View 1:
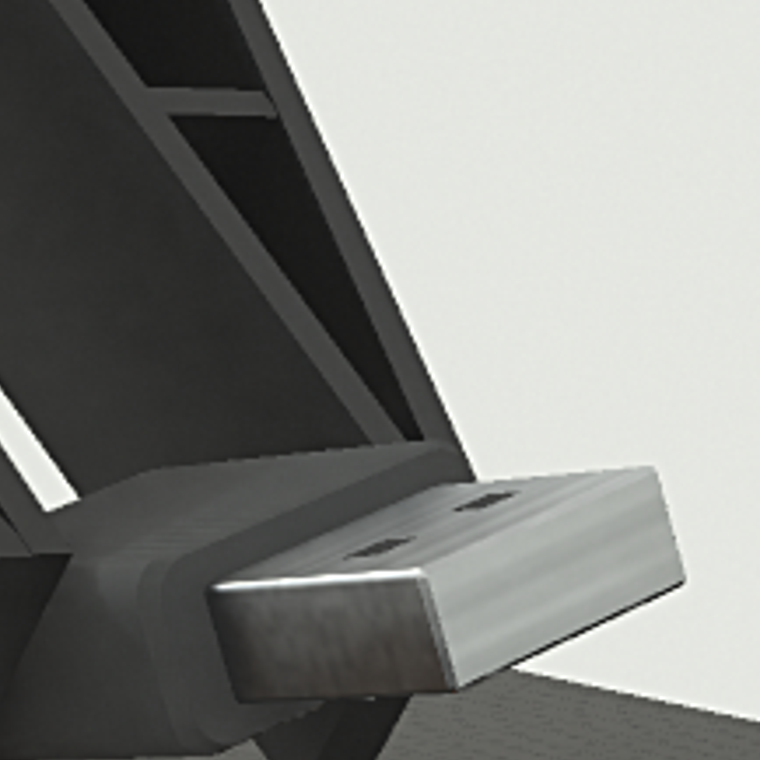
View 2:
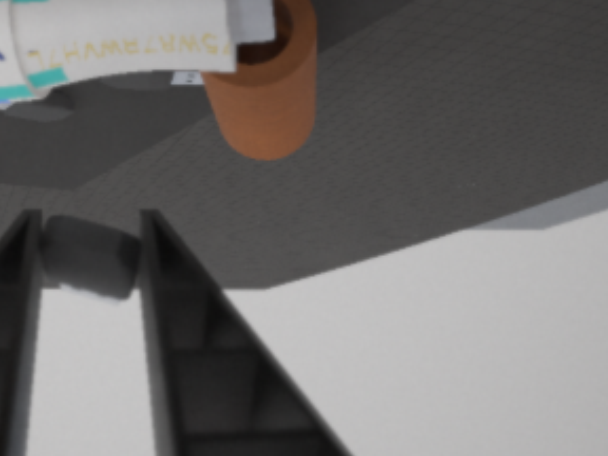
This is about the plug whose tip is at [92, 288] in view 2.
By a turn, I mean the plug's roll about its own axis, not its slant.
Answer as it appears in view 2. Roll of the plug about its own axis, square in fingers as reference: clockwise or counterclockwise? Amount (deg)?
16.3 deg clockwise
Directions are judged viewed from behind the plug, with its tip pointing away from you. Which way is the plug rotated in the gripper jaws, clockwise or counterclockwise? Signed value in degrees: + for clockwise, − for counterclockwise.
16.3
